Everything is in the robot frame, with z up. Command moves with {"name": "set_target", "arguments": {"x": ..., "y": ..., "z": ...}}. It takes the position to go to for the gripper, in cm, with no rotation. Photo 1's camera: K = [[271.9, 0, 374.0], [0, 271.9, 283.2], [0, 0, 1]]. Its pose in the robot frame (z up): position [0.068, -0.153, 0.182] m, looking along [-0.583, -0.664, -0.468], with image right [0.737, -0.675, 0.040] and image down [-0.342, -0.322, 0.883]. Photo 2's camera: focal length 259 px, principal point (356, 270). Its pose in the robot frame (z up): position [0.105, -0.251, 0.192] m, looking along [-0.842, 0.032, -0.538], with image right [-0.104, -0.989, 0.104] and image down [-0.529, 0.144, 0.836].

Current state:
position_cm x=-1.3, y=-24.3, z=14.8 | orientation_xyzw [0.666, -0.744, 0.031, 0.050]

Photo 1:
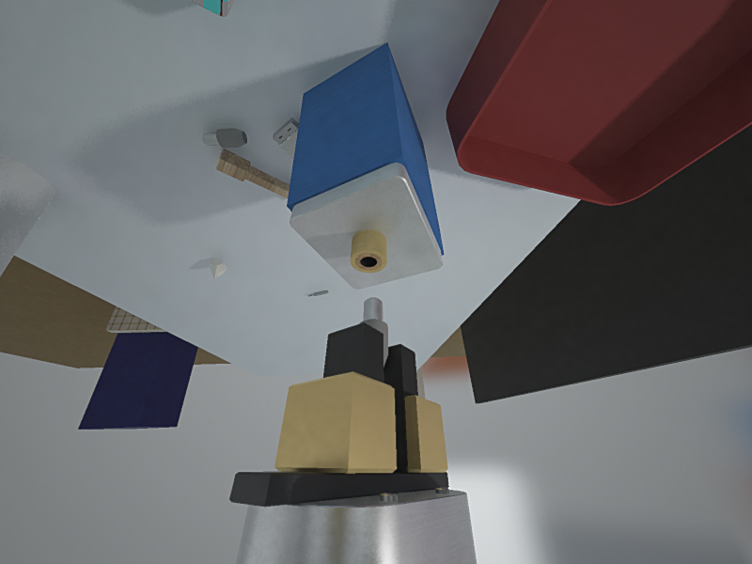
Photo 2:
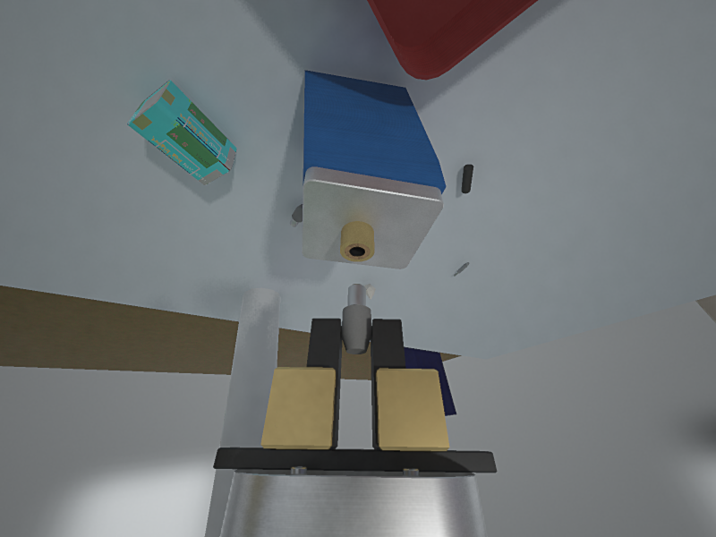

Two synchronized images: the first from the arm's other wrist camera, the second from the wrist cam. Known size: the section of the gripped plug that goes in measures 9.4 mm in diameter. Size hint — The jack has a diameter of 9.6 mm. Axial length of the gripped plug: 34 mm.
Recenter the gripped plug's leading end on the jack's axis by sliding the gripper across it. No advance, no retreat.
{"name": "set_target", "arguments": {"x": -1.7, "y": -24.2, "z": 14.8}}
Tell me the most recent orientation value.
[0.666, -0.744, 0.031, 0.050]
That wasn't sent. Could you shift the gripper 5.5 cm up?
{"name": "set_target", "arguments": {"x": -1.3, "y": -24.3, "z": 20.3}}
